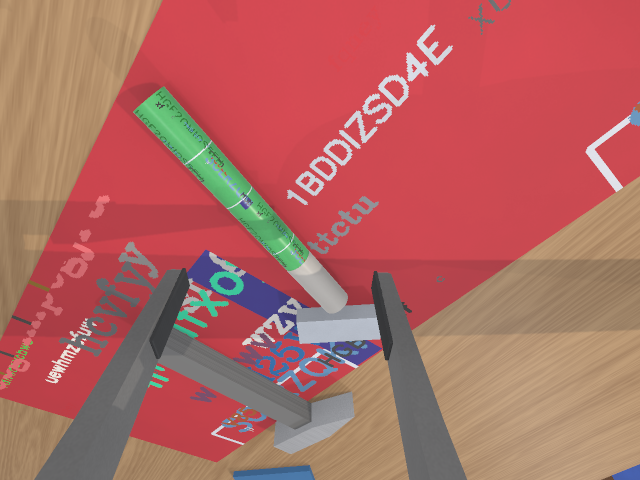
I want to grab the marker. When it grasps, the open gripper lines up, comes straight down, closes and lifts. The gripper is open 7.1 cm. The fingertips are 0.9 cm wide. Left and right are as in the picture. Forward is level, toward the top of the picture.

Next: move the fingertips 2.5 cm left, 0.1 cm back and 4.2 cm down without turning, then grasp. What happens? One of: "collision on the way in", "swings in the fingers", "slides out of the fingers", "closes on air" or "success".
slides out of the fingers

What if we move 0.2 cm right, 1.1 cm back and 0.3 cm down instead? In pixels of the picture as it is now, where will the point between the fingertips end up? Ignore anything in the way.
[288, 292]

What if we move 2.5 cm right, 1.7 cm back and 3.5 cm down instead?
[337, 254]
